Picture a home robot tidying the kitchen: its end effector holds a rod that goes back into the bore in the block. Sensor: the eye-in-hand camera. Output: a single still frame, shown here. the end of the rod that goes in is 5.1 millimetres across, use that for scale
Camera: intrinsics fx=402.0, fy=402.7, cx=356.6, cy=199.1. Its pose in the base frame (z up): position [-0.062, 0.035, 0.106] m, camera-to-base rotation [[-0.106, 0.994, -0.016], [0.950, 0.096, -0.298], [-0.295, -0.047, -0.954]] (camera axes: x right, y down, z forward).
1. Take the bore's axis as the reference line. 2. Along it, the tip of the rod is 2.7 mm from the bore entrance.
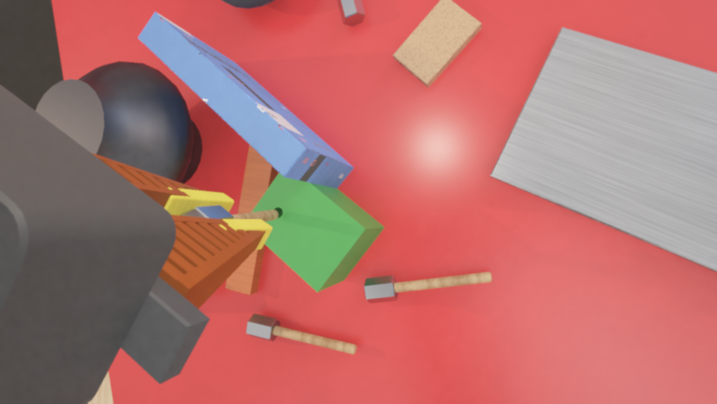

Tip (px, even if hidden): (273, 214)
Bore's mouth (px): (277, 212)
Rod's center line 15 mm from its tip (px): (260, 216)
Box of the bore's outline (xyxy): [273, 207, 282, 218]
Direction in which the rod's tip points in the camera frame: [0.21, -0.03, 0.98]
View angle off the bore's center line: 28°
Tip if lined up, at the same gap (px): (275, 212)
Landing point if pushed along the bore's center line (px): (276, 214)
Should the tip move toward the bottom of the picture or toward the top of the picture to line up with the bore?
Up
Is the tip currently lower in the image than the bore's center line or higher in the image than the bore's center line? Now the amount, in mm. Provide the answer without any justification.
1.1 mm lower
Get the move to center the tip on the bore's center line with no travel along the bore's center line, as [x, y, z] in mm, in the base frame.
[-1.2, 0.6, 0.0]
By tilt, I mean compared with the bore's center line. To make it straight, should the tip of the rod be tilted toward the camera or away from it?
The tip should be tilted 5° toward the camera.
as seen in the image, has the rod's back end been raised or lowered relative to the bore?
it's been lowered.
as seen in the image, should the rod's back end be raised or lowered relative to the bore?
it should be raised.
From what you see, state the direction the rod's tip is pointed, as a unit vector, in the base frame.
[-0.07, -0.10, -0.99]
